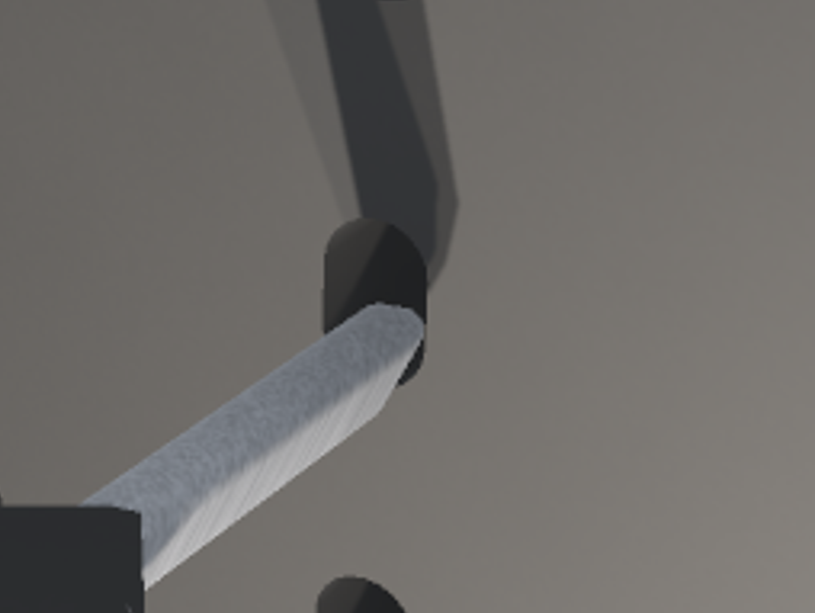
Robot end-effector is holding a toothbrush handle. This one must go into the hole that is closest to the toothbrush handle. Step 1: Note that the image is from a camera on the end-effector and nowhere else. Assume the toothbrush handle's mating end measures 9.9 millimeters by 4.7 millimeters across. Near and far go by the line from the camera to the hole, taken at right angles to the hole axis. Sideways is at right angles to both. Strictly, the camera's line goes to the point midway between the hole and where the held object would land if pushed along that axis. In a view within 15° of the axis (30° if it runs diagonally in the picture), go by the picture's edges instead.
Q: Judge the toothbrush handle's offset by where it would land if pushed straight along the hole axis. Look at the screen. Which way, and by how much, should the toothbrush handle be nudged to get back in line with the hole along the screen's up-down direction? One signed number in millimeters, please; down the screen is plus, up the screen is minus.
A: -3.2 mm

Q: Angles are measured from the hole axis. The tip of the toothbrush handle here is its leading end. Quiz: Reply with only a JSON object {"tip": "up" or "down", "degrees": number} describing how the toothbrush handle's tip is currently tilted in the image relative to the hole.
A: {"tip": "down", "degrees": 2}

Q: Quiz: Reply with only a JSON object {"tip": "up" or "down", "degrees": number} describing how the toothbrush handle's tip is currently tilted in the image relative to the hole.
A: {"tip": "down", "degrees": 2}

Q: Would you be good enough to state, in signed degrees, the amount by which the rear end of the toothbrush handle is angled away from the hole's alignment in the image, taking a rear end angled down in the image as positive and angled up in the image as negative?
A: -2°

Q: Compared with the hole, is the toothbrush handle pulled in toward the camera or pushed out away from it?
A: Pulled in

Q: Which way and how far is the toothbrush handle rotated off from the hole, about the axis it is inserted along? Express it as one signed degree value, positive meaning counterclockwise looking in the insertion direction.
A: -25°

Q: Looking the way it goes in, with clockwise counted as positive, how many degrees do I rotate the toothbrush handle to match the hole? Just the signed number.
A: -25
